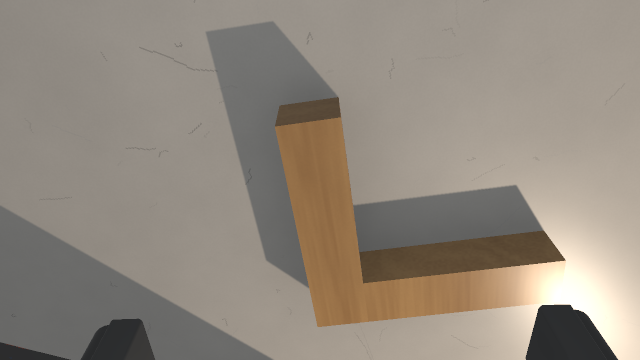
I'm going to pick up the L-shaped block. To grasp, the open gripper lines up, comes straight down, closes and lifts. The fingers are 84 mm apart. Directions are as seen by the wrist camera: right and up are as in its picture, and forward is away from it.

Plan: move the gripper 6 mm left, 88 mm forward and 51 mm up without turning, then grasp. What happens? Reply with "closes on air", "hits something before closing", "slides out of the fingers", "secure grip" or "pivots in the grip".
secure grip
